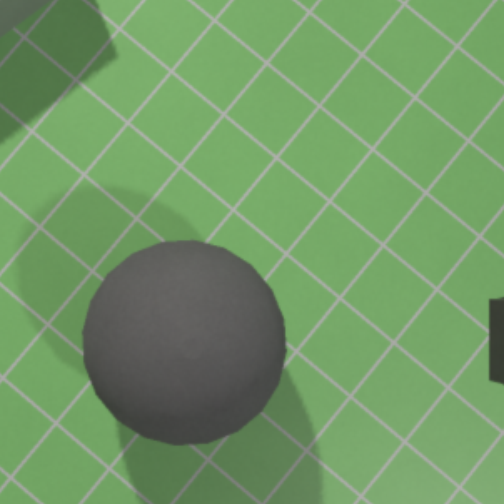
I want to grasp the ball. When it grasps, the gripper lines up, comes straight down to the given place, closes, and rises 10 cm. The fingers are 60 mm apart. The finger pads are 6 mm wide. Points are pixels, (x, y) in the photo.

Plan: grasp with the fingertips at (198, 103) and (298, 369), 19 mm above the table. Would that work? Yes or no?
No
